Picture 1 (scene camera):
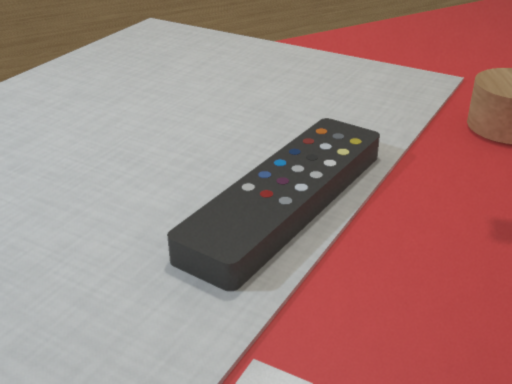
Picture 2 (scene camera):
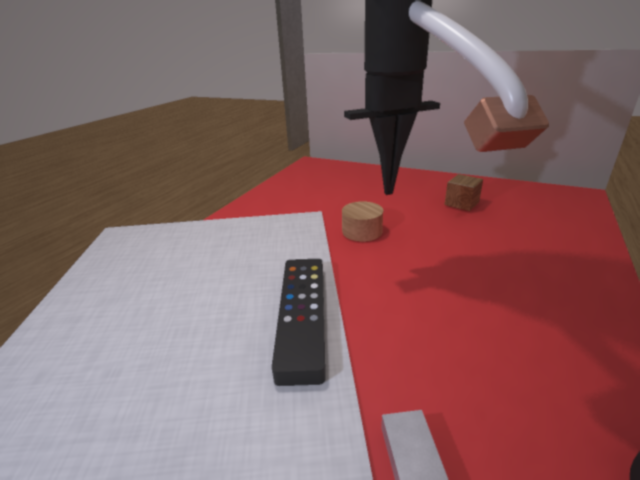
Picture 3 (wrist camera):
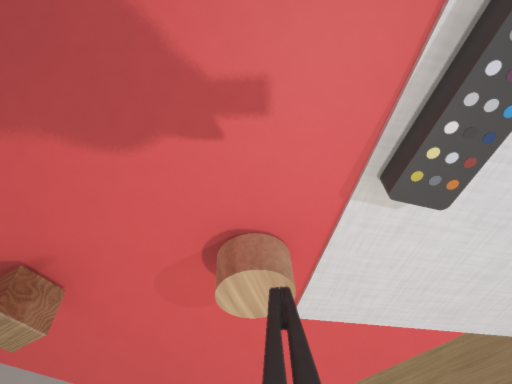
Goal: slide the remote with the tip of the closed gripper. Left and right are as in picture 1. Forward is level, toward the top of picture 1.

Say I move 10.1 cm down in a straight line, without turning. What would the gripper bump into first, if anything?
The table
